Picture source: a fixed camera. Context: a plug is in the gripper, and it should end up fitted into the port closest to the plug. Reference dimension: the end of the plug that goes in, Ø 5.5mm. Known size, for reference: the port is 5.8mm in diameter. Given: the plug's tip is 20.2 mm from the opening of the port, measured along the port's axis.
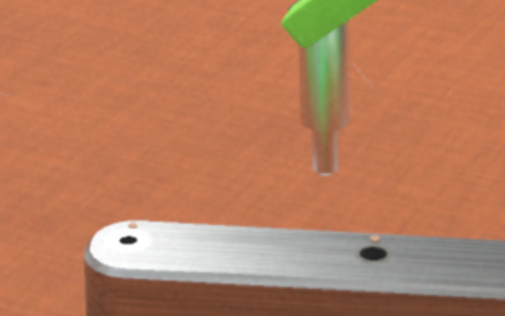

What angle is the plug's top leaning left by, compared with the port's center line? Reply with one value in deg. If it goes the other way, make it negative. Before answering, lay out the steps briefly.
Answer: Bottom at (325, 171)
20 mm back along its center line: (324, 78)
If it were straight, that would be at (326, 78)
The difference has a component of 1.8 px left
At about 5.15 px/mm, that's 1.8 / 5.15 = 0.3 mm
Its top leans asin(0.3 / 20) = 1° that way, so its bottom points right
So: +1

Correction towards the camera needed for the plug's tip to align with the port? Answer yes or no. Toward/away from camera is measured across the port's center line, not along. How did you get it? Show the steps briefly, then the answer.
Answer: Bottom at (325, 171), port at (373, 253)
Gap along the axis ≈ 20.2 mm
Pushed straight in, it lands at (325, 261)
Its miss has a component of 8.4 px towards the camera
Scale that way ≈ 2.54 px/mm
Offset = 8.4 / 2.54 = 3.3 mm
So: No
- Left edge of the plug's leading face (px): (315, 171)
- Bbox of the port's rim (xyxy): [359, 246, 387, 261]
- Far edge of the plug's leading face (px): (325, 166)
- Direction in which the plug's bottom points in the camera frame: [0.02, 0.95, 0.32]
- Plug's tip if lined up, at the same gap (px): (374, 164)
